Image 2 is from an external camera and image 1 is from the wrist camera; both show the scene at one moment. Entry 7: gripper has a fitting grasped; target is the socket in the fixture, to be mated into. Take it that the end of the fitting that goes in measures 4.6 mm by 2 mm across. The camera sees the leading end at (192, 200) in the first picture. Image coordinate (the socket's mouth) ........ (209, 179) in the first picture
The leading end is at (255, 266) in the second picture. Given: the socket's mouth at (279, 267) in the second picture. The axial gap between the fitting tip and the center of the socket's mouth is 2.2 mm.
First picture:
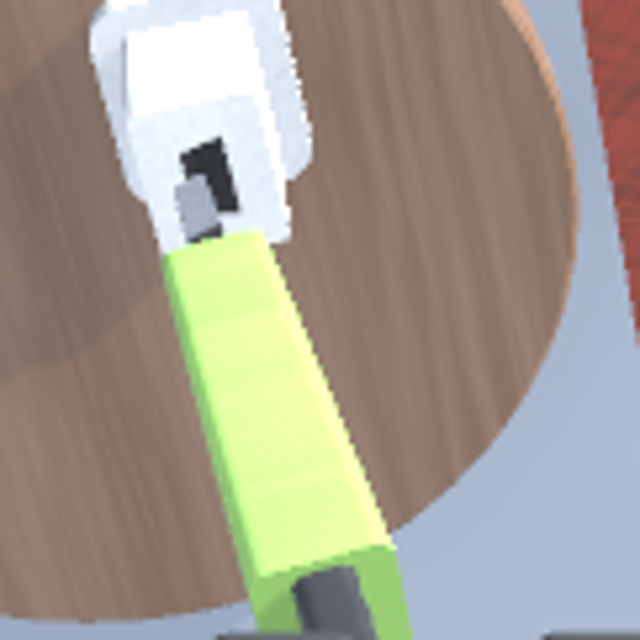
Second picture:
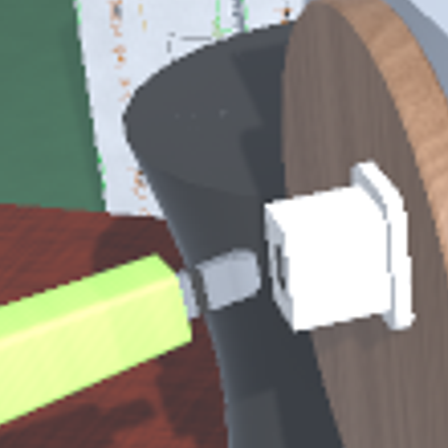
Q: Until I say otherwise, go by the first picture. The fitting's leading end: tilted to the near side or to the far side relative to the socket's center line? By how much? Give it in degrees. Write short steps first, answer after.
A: Leading end at (192, 200)
30 mm back along its center line: (307, 545)
If it were straight, that would be at (217, 520)
The difference has a component of 38.0 px to the far side
At about 15.46 px/mm, that's 38.0 / 15.46 = 2.5 mm
Its back end leans asin(2.5 / 30) = 5° that way, so its leading end points to the near side
Answer: 5° to the near side
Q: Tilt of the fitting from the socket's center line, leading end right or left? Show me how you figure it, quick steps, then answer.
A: Leading end at (192, 200)
30 mm back along its center line: (307, 545)
If it were straight, that would be at (217, 520)
The difference has a component of 87.7 px right
At about 19.81 px/mm, that's 87.7 / 19.81 = 4.4 mm
Its back end leans asin(4.4 / 30) = 8° that way, so its leading end points left
Answer: left
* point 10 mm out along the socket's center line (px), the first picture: (217, 273)
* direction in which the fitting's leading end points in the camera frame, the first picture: [-0.23, -0.63, 0.74]
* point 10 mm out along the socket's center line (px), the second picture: (179, 289)
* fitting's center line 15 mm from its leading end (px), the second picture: (113, 321)
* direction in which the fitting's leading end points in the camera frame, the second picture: [0.89, -0.37, 0.26]
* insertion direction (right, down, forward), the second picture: [0.95, -0.22, 0.21]
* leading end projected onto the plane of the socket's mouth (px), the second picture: (276, 261)
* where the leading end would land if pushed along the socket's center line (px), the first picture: (190, 181)
